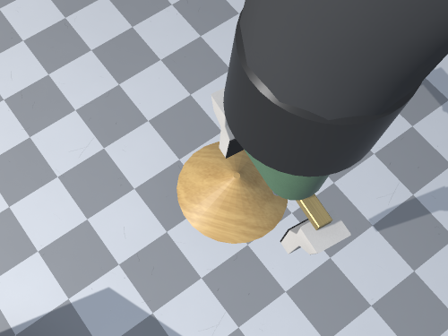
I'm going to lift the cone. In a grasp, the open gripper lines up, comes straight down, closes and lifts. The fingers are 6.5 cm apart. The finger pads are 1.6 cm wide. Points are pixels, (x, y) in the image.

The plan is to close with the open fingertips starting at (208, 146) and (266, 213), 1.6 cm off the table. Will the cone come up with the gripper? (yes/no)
no
